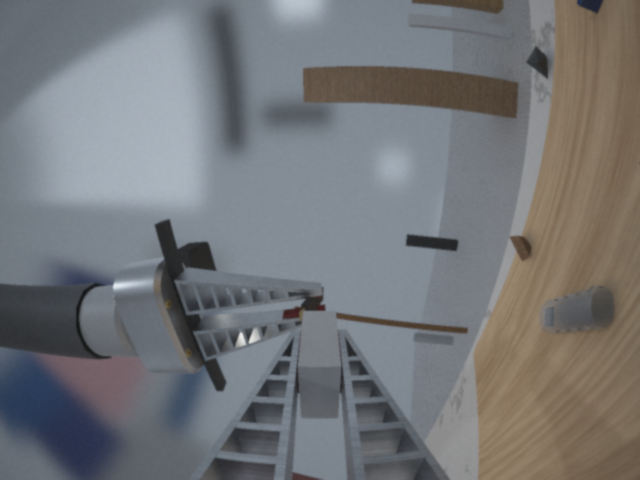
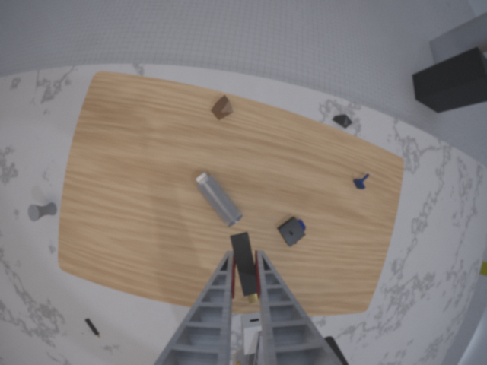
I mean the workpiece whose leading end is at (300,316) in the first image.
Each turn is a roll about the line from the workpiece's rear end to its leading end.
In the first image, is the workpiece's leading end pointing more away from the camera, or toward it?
toward
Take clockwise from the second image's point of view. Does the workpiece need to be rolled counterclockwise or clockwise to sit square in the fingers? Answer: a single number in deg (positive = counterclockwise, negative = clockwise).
-9
